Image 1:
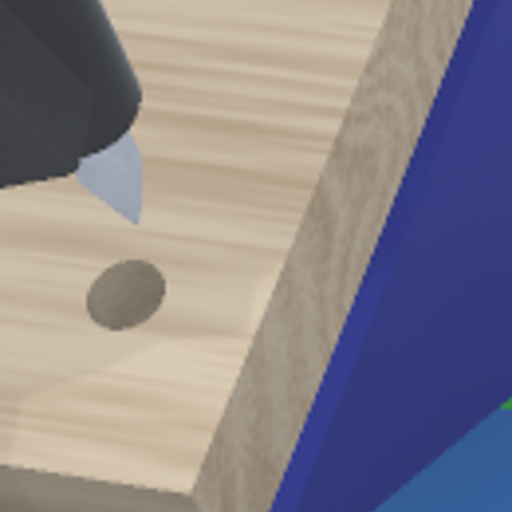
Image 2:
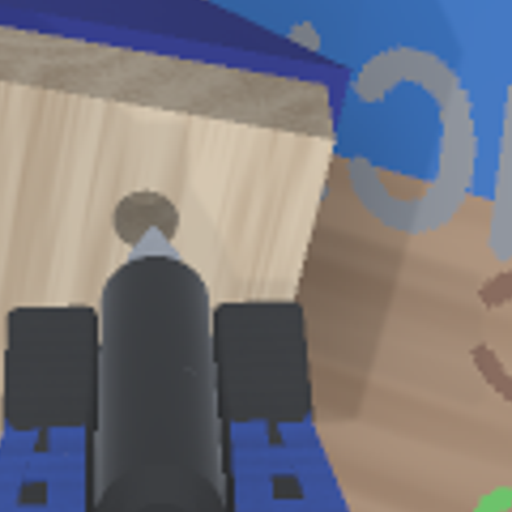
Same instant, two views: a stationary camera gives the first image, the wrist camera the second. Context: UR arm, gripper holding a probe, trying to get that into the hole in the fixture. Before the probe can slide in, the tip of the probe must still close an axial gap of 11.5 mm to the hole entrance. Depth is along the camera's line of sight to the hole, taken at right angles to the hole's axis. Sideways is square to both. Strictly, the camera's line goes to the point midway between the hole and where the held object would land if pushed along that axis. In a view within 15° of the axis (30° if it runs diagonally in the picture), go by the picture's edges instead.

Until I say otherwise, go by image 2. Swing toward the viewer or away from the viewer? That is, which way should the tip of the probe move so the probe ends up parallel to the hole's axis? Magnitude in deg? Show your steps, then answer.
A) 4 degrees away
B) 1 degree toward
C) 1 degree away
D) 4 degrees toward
If it were straight, the probe would be seen about 28° from end-on
It's seen about 24° from end-on
Its rear end leans 28 - 24 = 4° toward the viewer, so its tip points away from the viewer
So: D
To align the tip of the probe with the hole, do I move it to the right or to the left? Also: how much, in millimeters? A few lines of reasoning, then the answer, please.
Tip at (153, 230), hole at (145, 220)
Gap along the axis ≈ 11.5 mm
Pushed straight in, it lands at (153, 174)
Its miss has a component of 7.2 px to the right
Scale that way ≈ 10.22 px/mm
Offset = 7.2 / 10.22 = 0.7 mm
So: 0.7 mm left
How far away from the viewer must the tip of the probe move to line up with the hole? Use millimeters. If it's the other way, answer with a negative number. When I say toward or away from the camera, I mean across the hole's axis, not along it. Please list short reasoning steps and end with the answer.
Image 2: tip at (153, 230), hole at (145, 220)
Image 1: tip at (135, 219), hole at (126, 294)
Let g be the gap along the axis, d the offset away from image 2's camera, and s the offset to the right in image 2
s ≈ 0.7 mm
In image 2 it looks 0.9 mm out along the axis: 0.47 g + 0.88 d = 0.9
In image 1 it looks 3.6 mm across the axis (right is positive): -0.8 d - 0.6 s = 3.6
Solving: g = 11.3 mm, d = -5.0 mm
So: +5.0
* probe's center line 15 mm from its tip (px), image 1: (80, 109)
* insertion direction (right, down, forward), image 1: [0.23, 0.53, 0.81]
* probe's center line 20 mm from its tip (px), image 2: (155, 329)
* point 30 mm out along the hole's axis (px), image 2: (144, 384)
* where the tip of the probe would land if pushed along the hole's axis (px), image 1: (184, 301)
